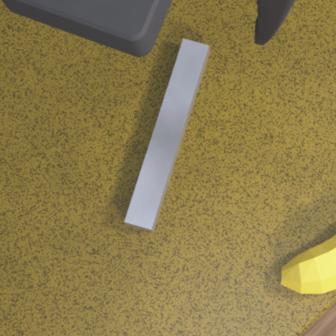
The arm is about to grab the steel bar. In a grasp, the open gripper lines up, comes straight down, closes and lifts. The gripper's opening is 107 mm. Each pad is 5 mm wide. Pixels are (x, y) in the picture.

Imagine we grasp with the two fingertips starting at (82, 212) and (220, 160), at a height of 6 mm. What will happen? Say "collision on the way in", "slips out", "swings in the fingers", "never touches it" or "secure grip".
swings in the fingers
